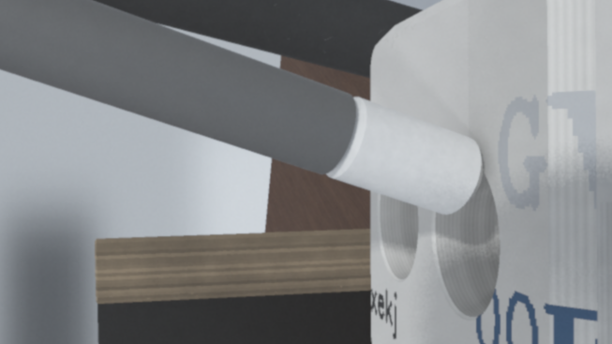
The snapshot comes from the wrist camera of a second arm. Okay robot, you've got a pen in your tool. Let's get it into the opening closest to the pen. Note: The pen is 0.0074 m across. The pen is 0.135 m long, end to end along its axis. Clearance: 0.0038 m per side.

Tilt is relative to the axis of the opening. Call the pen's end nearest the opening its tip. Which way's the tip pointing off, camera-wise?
Away from the camera.

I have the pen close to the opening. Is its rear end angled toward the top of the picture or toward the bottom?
Top

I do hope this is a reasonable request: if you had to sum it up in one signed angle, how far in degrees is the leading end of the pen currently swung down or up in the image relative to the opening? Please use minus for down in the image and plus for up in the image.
-16°

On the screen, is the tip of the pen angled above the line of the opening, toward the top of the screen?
No

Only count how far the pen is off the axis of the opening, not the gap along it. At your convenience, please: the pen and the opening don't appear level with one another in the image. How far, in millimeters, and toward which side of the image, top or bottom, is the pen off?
Toward the top, 5.3 mm

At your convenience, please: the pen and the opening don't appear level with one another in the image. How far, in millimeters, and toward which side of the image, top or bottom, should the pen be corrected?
Toward the bottom, 5.3 mm

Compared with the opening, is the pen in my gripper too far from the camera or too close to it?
It's too close to the camera.

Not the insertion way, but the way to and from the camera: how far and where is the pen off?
3.3 mm too close to the camera

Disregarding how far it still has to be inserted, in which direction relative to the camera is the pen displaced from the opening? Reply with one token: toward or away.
toward
